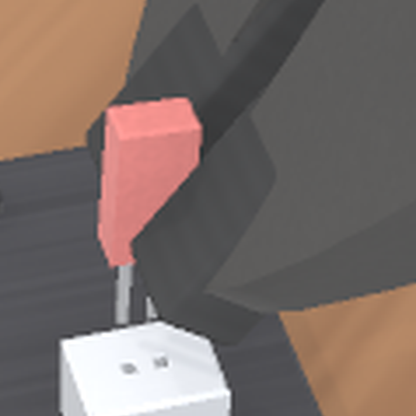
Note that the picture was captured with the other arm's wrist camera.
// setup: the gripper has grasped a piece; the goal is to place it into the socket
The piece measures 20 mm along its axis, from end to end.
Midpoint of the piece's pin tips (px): (136, 317)
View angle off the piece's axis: 45°
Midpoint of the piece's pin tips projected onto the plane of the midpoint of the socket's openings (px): (136, 331)

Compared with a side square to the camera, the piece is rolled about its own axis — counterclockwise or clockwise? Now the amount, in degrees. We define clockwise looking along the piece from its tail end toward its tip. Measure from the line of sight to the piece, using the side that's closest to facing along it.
Counterclockwise, 20°

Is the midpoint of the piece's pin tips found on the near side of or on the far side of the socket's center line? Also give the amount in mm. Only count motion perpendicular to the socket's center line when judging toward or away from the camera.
Far side, 3 mm

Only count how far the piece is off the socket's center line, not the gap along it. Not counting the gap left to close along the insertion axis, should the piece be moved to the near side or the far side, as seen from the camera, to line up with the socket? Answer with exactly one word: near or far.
near
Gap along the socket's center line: 2 mm

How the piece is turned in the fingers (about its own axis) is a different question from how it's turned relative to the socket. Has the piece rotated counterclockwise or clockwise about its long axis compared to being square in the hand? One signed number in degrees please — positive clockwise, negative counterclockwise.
0
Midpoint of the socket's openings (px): (145, 364)
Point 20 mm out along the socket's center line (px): (153, 177)
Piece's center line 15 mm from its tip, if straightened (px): (141, 178)
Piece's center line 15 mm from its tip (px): (149, 172)

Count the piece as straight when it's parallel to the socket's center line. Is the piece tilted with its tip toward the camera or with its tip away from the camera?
It's tilted 3° with its tip toward the camera.

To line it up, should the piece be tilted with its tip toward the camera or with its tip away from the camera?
Tilt it 3° with its tip away from the camera.
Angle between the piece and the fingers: 34°

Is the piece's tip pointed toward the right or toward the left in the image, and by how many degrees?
Toward the left, 2°

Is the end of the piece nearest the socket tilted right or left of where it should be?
left
